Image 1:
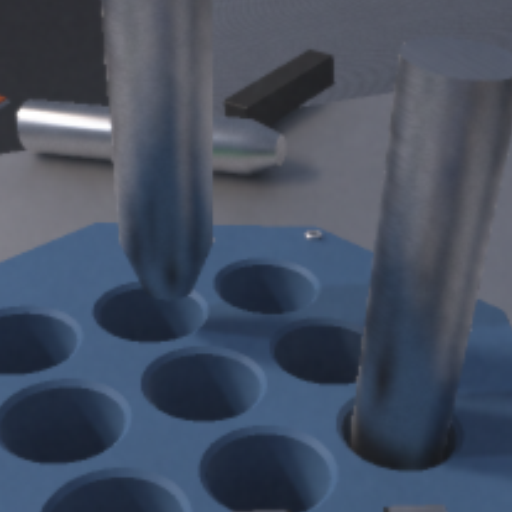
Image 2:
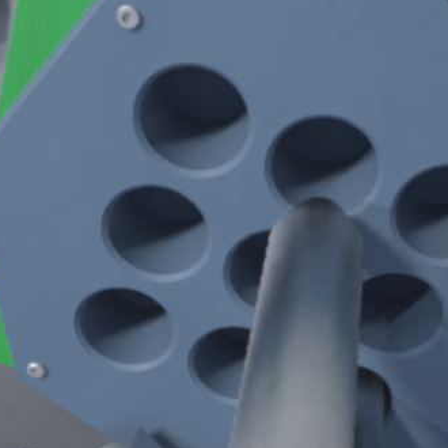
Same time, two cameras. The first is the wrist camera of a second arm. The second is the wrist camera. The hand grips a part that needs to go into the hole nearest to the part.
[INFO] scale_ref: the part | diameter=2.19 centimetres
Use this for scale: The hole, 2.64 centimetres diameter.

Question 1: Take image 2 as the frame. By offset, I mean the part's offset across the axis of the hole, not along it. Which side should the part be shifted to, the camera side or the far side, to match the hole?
The camera side, 7.3 mm.
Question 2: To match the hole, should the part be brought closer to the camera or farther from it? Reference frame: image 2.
Closer
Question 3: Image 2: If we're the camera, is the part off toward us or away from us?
away from us
